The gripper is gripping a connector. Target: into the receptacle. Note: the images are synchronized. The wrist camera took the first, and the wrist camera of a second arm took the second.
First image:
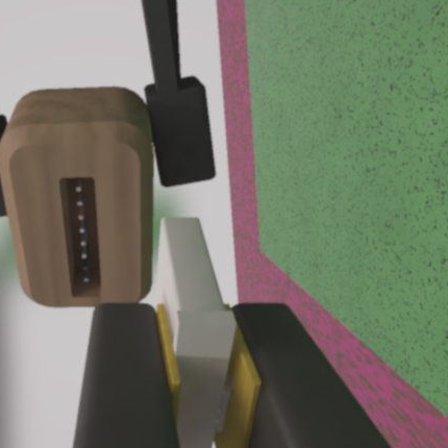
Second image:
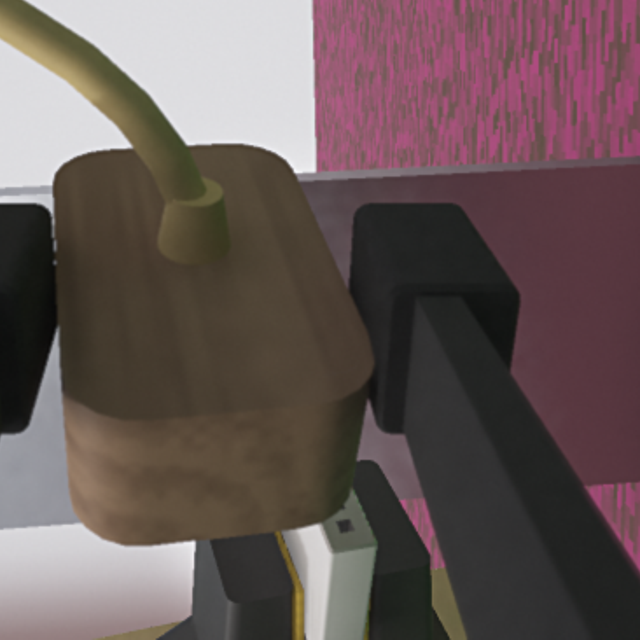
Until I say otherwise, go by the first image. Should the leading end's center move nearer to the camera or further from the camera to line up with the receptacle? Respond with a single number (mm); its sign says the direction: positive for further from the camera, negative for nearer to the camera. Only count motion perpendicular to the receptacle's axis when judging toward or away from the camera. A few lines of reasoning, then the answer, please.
The first image: leading end at (172,288), receptacle at (82,242)
The second image: leading end at (315,455), receptacle at (189,375)
Let g be the gap along the axis, d the offset away from the first image's camera, and s the offset to the right in the first image
s ≈ 15.3 mm
In the first image it looks 5.9 mm out along the axis: 0.62 g + 0.78 d - 0.1 s = 5.9
In the second image it looks 8.9 mm out along the axis: 0.72 g - 0.69 d - 0.13 s = 8.9
Solving: g = 13.8 mm, d = -1.4 mm
So: 1.4
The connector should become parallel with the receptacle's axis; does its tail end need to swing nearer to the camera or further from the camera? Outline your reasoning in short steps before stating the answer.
Leading end at (172,288)
20 mm back along its center line: (190,392)
If it were straight, that would be at (186,398)
The difference has a component of 5.6 px nearer to the camera
At about 4.98 px/mm, that's 5.6 / 4.98 = 1.1 mm
Its tail end leans asin(1.1 / 20) = 3° that way, so its leading end points further from the camera
So: further
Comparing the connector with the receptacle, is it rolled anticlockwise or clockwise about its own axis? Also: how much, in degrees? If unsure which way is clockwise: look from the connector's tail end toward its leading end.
clockwise, 3°
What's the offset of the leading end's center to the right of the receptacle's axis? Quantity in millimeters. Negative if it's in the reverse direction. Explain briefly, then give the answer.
Leading end at (172,288), receptacle at (82,242)
Gap along the axis ≈ 13.9 mm
Pushed straight in, it lands at (166,235)
Its miss has a component of 84.3 px to the right
Scale that way ≈ 5.53 px/mm
Offset = 84.3 / 5.53 = 15.2 mm
So: 15.2
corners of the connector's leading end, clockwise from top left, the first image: (161,215), (199,216), (182,350), (150,349)
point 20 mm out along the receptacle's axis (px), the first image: (74,323)
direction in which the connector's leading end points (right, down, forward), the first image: [0.02, -0.53, 0.85]
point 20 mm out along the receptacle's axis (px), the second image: (185,495)
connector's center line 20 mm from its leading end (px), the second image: (305,566)
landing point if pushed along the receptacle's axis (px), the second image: (327,370)
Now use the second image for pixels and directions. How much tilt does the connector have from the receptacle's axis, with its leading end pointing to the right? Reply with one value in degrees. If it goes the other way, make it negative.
-2
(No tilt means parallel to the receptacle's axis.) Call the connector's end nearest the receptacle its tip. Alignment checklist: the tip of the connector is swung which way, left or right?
left
